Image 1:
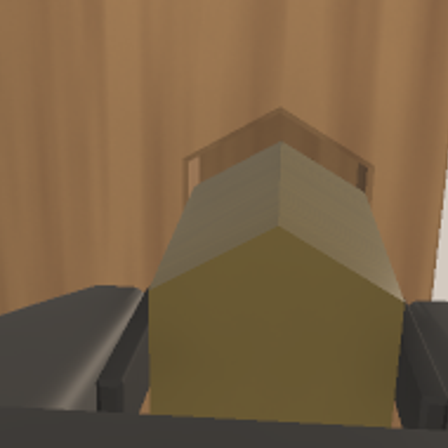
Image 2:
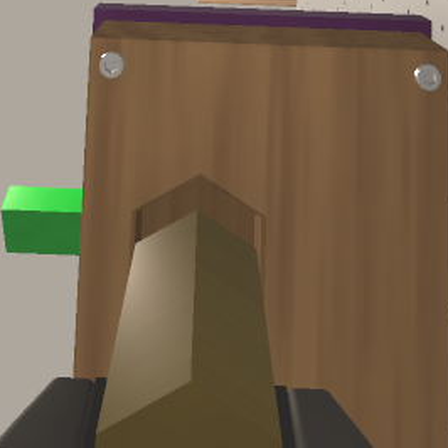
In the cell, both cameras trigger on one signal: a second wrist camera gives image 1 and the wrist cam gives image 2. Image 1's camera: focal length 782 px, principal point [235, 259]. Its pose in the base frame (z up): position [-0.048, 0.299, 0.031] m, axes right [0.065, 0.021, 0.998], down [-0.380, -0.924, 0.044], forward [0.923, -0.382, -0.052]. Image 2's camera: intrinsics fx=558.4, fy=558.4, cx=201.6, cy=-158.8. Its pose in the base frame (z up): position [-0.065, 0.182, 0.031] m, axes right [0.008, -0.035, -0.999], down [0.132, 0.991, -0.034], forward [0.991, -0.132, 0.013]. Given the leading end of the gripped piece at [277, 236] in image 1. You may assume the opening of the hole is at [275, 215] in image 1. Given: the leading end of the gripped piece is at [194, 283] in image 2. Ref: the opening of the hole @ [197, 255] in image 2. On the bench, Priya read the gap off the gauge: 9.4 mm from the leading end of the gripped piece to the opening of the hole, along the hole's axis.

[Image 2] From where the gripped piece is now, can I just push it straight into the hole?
Yes. It's lined up and straight, so push it straight in.
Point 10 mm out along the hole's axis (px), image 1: [274, 234]
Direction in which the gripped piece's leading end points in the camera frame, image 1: [0.06, -0.34, 0.94]
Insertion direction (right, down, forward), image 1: [0.06, -0.34, 0.94]
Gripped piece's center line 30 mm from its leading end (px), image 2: [189, 420]
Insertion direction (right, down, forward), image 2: [0.01, 0.09, 1.00]
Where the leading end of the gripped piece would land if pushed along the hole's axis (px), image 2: [195, 253]
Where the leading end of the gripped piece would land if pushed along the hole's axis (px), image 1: [277, 218]
